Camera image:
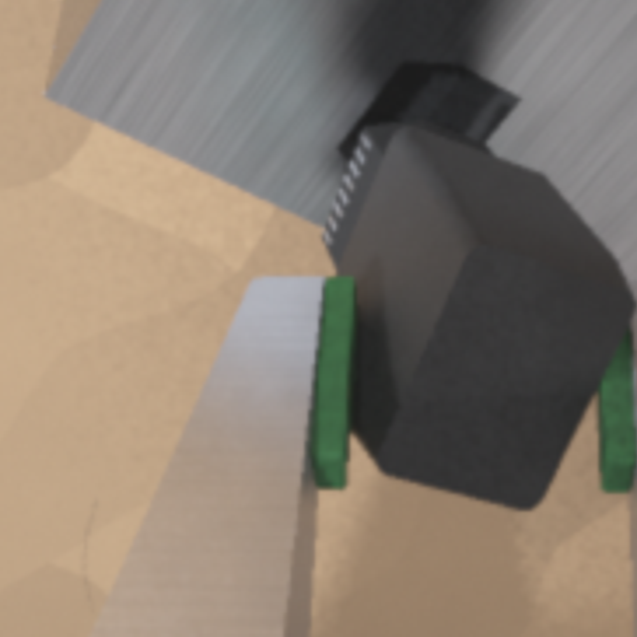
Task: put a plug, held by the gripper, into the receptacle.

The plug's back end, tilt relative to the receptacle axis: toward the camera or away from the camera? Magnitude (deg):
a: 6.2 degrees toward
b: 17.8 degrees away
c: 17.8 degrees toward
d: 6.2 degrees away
c
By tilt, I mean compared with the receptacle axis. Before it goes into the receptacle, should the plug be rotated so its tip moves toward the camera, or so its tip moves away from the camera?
It should be rotated so its tip moves toward the camera.
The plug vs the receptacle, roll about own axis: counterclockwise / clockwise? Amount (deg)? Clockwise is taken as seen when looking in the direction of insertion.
counterclockwise, 8.1 degrees
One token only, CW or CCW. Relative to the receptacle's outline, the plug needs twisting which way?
CW
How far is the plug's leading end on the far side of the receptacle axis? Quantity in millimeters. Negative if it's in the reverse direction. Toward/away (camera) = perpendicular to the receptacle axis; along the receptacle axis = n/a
5.1
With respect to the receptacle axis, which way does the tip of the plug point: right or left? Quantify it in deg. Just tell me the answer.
left, 10.4 degrees
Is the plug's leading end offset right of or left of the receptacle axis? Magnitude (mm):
left, 2.7 mm
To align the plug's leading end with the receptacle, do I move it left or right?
right
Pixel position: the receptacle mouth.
(421, 132)
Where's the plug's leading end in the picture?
(397, 200)
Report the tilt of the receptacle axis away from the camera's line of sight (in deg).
36.5 degrees
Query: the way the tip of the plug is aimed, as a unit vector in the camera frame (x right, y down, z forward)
[-0.26, -0.45, 0.85]
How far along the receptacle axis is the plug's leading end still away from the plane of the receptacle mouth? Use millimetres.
3.5 mm
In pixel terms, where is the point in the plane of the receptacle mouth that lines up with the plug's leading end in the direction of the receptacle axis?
(396, 177)
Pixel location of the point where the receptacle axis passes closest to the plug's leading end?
(423, 155)
